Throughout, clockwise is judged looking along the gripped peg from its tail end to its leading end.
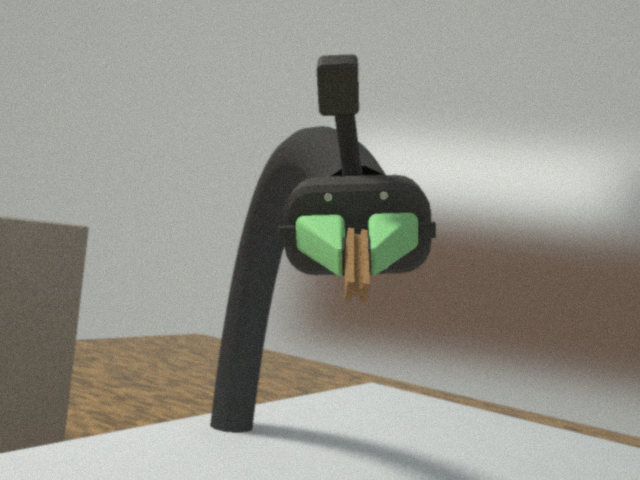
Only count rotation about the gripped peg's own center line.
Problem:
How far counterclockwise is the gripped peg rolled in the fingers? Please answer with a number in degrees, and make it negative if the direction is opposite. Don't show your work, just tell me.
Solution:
+9
